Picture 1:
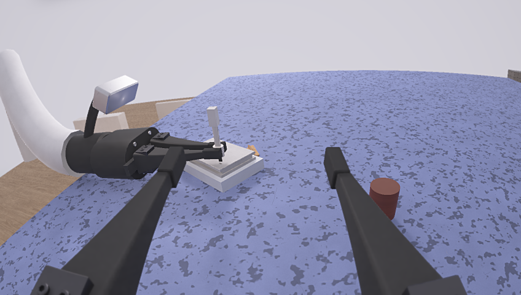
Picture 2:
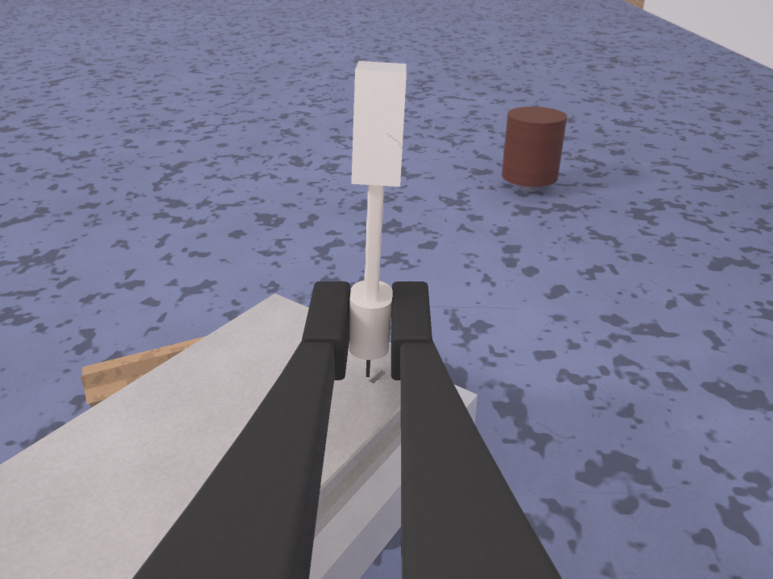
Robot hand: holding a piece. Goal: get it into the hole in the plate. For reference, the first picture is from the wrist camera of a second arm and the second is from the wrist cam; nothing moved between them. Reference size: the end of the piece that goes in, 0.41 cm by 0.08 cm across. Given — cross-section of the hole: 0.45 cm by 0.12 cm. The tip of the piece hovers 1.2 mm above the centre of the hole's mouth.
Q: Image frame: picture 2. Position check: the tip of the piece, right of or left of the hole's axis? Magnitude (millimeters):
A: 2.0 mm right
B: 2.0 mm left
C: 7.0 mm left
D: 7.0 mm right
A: B
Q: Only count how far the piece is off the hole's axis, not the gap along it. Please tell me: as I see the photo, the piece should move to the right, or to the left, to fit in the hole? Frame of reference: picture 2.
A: To the right
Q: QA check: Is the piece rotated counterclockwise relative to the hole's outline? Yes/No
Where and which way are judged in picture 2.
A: Yes
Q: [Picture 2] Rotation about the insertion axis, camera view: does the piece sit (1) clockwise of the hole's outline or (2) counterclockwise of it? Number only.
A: 2
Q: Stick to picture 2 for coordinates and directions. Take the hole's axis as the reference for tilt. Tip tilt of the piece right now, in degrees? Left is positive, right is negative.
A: +3°
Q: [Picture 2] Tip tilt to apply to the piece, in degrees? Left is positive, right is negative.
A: -3°
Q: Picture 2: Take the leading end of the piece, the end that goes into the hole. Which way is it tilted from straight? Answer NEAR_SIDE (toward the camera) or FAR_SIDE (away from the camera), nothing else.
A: NEAR_SIDE
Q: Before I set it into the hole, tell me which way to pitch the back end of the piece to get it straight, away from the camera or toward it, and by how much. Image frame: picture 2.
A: Toward the camera by 2°
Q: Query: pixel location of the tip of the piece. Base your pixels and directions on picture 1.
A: [220, 161]
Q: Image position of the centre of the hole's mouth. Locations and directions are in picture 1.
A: [220, 163]
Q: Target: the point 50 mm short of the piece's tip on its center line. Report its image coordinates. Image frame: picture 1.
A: [213, 119]
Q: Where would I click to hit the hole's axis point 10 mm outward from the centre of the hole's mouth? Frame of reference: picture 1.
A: [218, 155]
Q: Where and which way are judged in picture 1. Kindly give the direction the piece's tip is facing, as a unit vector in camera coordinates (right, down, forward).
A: [0.07, 0.88, 0.48]
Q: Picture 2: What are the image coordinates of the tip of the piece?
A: [368, 371]
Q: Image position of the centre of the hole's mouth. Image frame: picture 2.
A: [377, 376]
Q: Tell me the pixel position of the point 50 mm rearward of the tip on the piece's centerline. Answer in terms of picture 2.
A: [378, 140]
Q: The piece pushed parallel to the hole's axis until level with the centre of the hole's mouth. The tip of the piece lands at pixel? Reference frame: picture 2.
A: [368, 376]
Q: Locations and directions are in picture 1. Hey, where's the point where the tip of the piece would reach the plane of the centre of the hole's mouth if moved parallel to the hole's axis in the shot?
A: [220, 162]
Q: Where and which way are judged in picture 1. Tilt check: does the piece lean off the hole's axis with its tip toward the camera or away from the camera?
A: away
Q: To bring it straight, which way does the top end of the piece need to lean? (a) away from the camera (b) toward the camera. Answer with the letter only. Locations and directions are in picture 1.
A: a
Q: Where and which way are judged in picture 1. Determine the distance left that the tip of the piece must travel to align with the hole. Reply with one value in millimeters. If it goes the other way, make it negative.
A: 0.8
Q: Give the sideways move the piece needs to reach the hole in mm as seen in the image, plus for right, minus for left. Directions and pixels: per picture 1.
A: -0.8 mm
